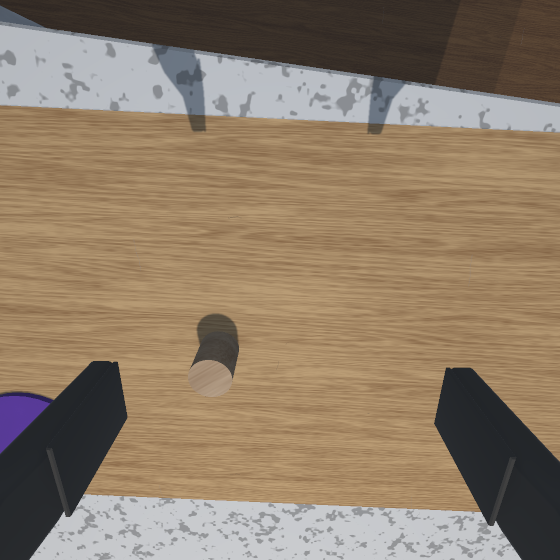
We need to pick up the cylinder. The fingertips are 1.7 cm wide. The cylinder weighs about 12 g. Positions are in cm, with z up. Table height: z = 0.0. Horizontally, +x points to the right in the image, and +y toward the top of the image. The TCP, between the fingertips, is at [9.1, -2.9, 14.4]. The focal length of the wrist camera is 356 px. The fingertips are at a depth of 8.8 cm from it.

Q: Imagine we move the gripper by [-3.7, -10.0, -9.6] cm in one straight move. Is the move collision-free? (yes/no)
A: yes
